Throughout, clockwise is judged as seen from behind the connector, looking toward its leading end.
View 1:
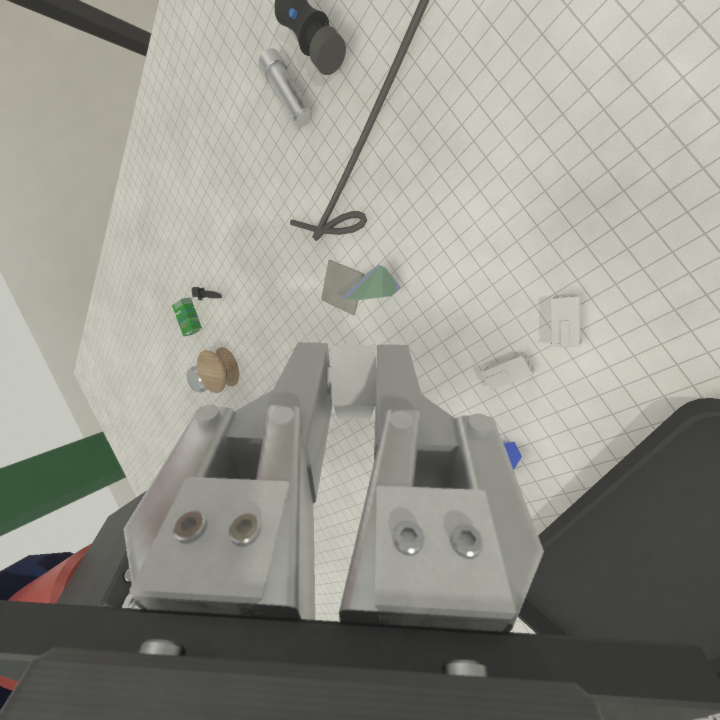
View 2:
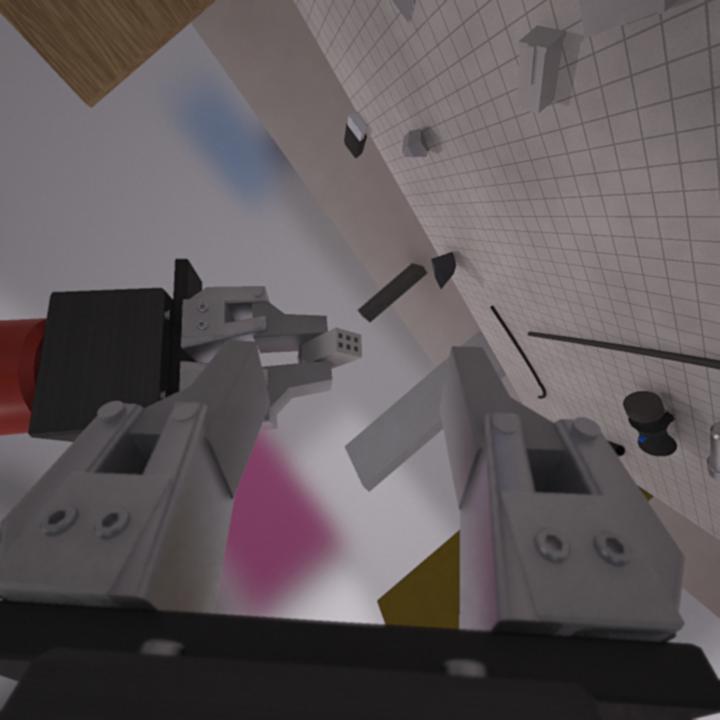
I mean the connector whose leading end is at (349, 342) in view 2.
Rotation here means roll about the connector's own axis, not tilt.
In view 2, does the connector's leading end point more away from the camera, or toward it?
toward
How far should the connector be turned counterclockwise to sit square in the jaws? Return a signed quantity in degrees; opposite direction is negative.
-4
